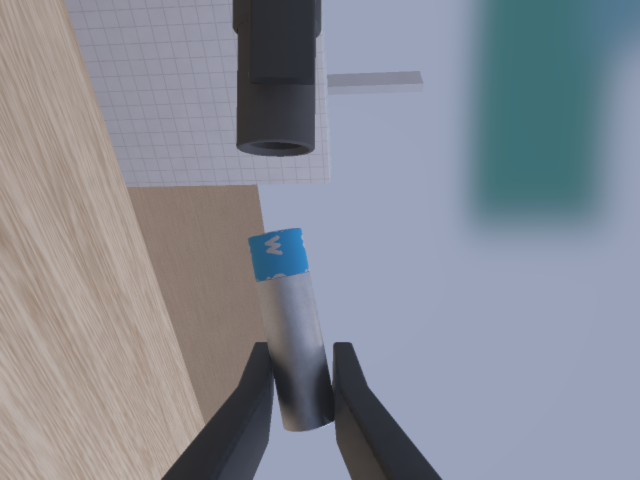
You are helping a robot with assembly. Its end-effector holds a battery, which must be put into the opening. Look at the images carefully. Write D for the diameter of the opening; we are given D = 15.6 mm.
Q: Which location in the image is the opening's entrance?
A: x=275, y=149

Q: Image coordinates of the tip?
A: x=274, y=232

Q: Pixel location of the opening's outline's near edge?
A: x=275, y=143

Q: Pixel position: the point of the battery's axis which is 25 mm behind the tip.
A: x=292, y=326

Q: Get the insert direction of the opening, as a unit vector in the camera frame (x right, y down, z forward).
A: [0.01, -1.00, 0.03]

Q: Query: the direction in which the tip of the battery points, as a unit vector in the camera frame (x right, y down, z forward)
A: [-0.19, -0.98, 0.04]

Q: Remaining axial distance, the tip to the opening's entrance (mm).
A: 23.6 mm

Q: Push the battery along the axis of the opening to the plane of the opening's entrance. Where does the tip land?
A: x=275, y=142

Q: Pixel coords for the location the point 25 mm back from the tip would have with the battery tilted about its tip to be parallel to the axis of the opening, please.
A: x=273, y=328

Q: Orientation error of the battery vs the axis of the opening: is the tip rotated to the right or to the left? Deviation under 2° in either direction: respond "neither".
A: Left

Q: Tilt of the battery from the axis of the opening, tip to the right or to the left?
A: Left

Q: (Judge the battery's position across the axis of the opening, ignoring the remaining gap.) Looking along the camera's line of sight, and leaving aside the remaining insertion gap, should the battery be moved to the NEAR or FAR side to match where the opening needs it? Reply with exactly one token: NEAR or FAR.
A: FAR

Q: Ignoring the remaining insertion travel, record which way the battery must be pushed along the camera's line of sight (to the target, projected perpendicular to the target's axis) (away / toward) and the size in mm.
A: Away, 8.4 mm
